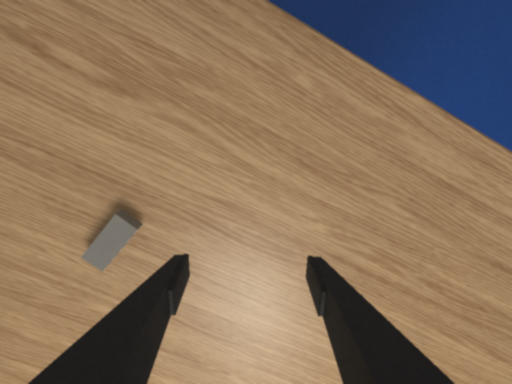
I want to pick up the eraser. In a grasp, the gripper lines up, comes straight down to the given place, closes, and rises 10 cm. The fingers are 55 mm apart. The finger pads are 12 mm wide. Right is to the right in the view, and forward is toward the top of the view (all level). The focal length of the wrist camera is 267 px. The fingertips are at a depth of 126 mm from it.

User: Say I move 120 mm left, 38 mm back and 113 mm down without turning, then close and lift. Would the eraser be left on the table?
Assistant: No.

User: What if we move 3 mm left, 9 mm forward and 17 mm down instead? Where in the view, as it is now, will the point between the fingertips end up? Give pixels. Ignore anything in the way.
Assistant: (241, 232)

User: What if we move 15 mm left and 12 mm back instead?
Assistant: (217, 287)

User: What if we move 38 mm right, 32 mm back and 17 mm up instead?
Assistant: (334, 349)
